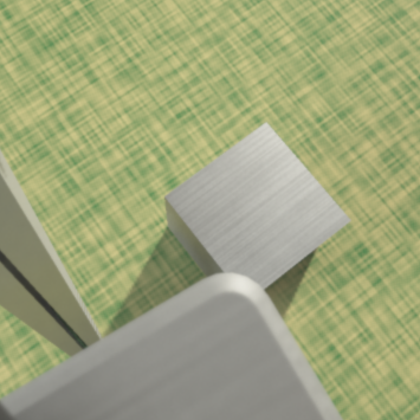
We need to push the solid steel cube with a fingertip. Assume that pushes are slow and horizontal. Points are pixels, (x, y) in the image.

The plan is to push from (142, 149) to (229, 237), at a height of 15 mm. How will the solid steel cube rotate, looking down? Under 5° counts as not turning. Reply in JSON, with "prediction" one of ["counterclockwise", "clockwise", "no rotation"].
{"prediction": "counterclockwise"}
